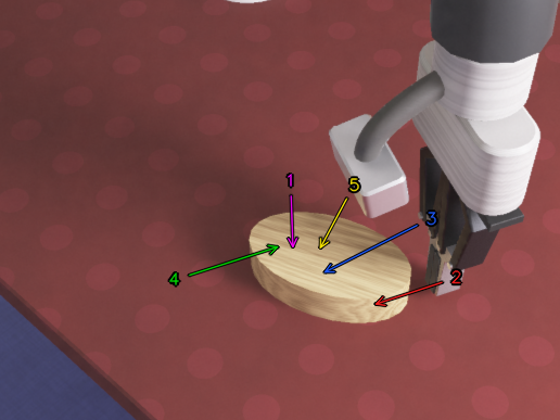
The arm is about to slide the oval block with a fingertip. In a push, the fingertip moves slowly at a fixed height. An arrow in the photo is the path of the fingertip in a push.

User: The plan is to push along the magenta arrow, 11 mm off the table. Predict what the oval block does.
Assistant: It slides, and turns counterclockwise by about 20° (seen from above).
